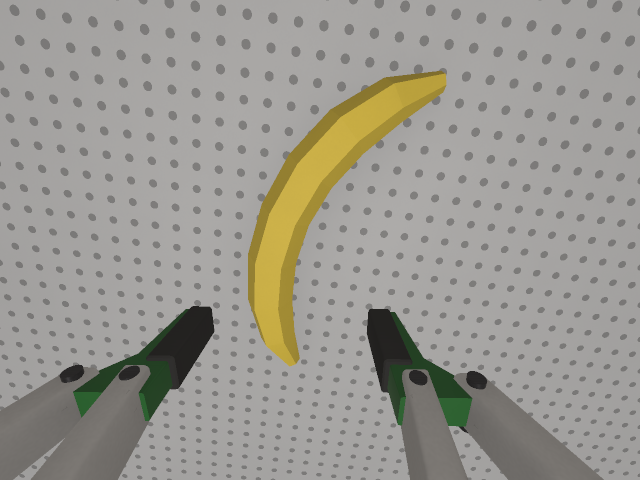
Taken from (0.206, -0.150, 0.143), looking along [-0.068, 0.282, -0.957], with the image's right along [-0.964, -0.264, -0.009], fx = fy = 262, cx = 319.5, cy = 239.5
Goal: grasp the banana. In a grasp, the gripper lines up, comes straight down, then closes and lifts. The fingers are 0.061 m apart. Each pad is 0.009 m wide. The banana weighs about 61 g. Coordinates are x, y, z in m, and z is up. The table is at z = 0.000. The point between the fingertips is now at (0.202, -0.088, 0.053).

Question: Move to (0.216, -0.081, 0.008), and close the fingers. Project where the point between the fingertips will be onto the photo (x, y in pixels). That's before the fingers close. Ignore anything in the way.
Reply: (272, 278)

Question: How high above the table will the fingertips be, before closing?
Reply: 0.008 m

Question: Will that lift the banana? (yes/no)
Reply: yes

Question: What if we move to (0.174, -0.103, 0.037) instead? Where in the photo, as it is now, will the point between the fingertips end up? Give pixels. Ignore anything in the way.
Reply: (365, 285)

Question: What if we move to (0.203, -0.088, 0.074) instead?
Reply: (280, 360)
